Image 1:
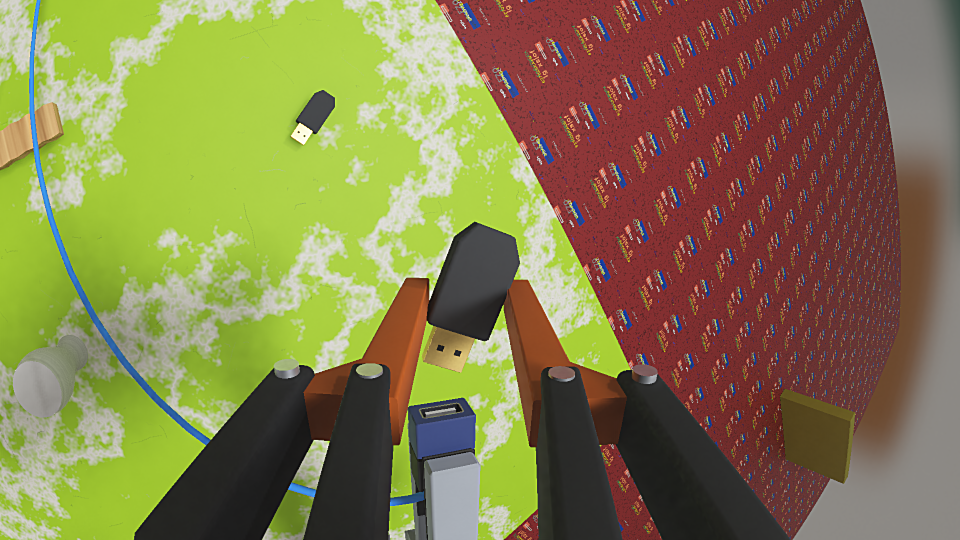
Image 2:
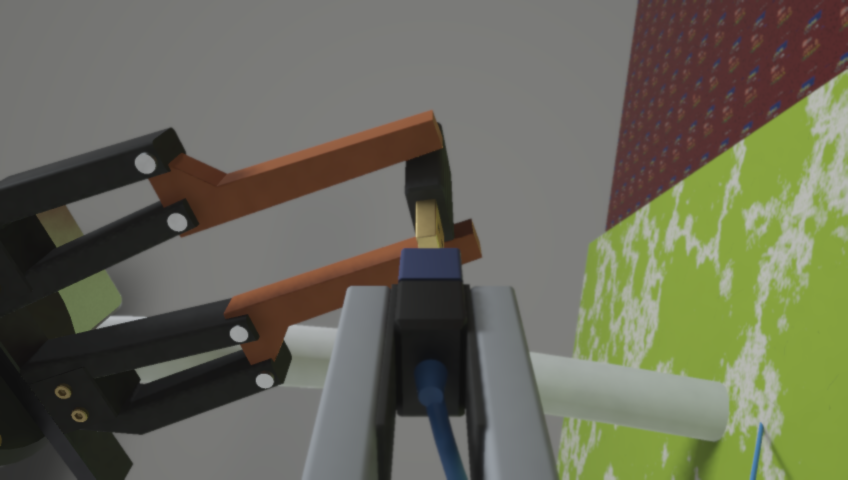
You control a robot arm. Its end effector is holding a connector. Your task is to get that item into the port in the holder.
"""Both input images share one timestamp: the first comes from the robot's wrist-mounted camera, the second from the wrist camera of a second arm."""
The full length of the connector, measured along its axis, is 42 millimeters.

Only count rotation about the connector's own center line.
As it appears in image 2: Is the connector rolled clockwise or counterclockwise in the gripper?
Clockwise
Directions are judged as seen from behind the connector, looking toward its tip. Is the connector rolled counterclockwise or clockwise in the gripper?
Counterclockwise
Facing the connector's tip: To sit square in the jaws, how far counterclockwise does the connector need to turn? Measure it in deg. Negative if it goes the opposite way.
11
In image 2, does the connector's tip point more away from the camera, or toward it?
Toward
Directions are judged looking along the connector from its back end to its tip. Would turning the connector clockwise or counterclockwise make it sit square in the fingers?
Clockwise
